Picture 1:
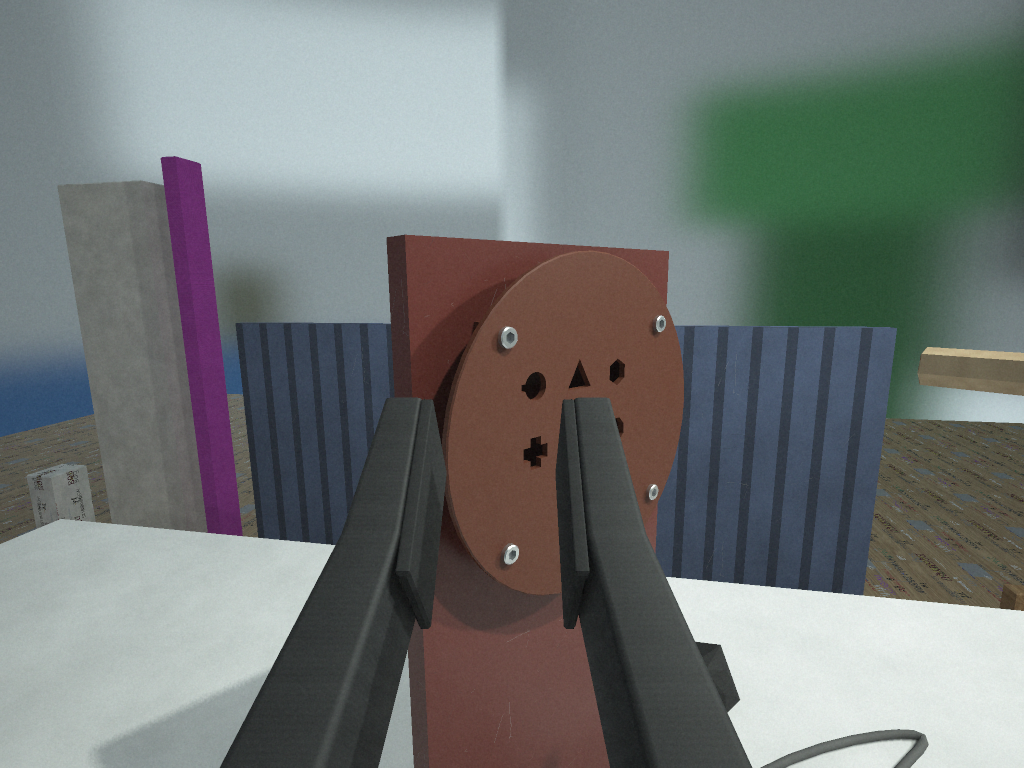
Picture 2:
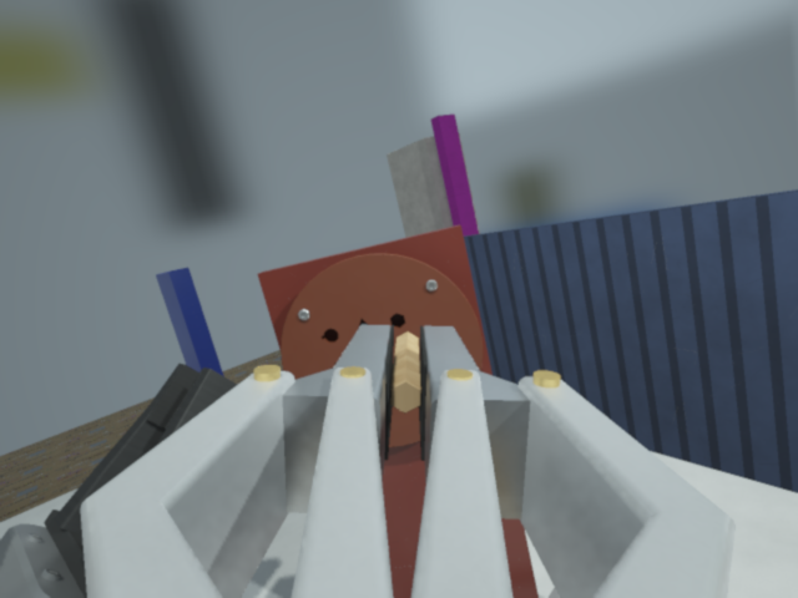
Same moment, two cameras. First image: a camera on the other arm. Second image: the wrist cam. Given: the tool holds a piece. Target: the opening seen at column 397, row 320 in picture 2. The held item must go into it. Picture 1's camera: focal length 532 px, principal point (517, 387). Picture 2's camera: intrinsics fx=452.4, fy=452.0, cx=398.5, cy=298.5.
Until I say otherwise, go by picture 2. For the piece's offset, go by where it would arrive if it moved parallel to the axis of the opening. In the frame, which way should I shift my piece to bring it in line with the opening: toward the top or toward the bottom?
bottom

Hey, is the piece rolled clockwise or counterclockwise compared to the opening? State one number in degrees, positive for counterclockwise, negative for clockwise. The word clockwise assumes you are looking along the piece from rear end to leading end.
-14.2

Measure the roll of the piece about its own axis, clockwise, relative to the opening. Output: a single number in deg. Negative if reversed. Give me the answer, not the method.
+14.2
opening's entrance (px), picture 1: (617, 371)
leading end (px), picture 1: (922, 365)
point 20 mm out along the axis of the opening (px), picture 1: (673, 380)
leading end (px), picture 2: (407, 343)
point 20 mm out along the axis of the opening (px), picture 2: (396, 331)
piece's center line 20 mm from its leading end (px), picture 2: (406, 363)
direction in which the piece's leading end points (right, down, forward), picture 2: [0.03, -0.19, 0.98]
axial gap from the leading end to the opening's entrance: 0.075 m
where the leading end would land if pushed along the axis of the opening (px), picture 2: (408, 299)
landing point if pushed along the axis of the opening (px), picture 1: (633, 340)
